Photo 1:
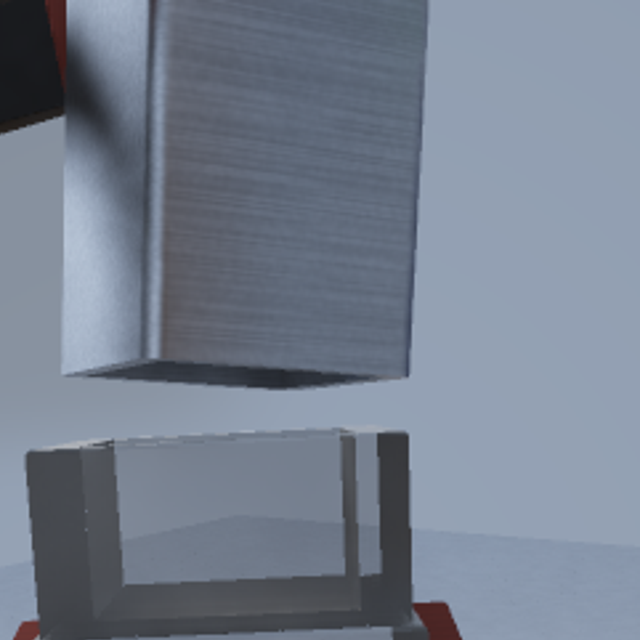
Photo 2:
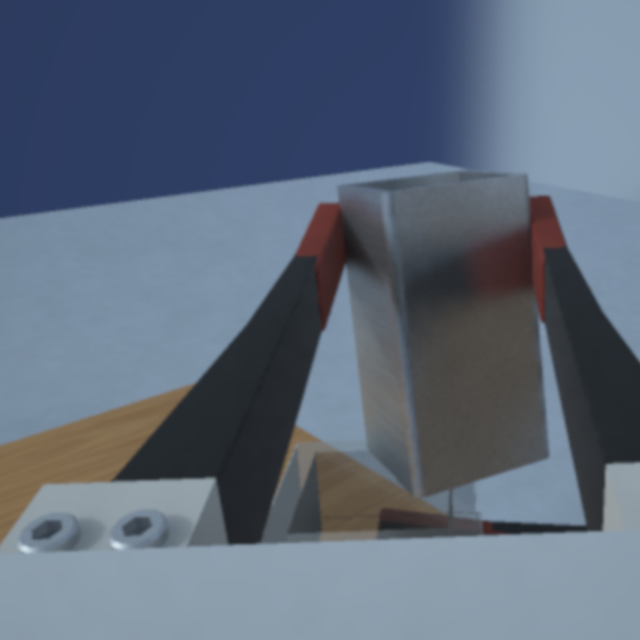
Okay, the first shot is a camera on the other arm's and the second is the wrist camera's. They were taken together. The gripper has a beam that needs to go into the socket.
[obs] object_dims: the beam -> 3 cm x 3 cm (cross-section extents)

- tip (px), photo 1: (227, 376)
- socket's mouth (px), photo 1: (222, 436)
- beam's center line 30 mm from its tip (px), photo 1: (236, 88)
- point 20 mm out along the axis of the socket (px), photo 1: (213, 268)
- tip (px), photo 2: (455, 450)
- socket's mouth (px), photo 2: (376, 486)
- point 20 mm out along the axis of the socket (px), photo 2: (370, 398)
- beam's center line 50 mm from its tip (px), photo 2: (432, 215)
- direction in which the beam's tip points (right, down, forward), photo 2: [0.09, 0.98, 0.15]
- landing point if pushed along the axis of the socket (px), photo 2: (456, 479)
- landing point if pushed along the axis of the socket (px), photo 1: (230, 439)
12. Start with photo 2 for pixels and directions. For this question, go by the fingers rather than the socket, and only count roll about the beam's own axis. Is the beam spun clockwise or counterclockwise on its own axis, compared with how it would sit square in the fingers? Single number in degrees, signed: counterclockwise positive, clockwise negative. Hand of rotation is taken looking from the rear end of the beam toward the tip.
26
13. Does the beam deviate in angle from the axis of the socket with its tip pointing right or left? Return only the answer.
right
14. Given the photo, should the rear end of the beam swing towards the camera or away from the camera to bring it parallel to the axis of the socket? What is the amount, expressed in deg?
towards, 5°
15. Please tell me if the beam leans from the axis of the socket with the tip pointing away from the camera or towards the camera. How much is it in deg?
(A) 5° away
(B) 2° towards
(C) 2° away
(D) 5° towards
D
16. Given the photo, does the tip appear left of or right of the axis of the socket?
right
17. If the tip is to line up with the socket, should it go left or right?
left
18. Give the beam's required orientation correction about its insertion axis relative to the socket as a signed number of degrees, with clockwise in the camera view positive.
26°
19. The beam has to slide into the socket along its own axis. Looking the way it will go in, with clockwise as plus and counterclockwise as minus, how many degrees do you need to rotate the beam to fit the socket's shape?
+26°
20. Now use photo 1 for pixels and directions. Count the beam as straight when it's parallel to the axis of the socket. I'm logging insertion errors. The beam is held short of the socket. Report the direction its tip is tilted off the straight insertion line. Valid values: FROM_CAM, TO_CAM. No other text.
TO_CAM
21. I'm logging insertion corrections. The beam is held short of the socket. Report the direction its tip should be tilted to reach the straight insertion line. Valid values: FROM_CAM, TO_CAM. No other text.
FROM_CAM
